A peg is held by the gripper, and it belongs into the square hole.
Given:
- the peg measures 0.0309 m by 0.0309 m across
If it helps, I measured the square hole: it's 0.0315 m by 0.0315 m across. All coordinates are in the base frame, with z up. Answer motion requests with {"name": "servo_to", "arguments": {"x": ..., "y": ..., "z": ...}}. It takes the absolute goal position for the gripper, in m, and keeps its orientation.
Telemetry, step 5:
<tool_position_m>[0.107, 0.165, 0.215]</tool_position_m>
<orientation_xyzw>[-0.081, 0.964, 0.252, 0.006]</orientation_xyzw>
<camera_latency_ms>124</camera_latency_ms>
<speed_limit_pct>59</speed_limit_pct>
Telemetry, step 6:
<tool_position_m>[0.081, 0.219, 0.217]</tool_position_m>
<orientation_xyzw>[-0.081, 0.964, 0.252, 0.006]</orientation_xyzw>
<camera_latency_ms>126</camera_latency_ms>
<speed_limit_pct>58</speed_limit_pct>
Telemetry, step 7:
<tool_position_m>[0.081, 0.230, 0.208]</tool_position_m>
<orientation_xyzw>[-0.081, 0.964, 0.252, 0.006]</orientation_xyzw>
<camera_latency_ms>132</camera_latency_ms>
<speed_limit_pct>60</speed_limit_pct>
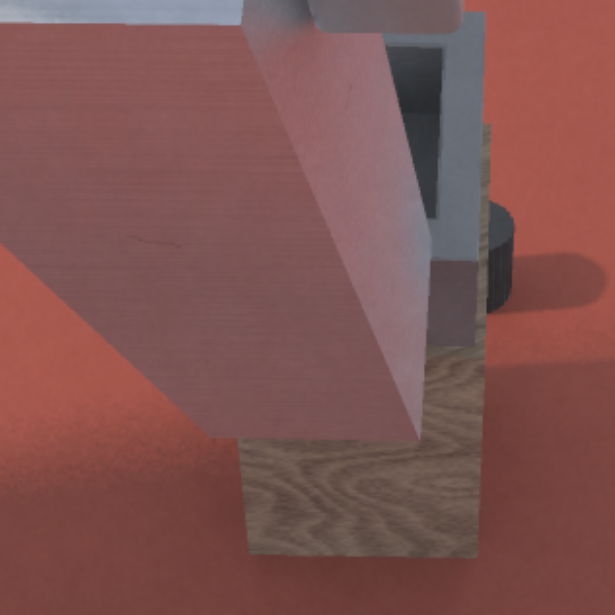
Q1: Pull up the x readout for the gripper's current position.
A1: 0.081
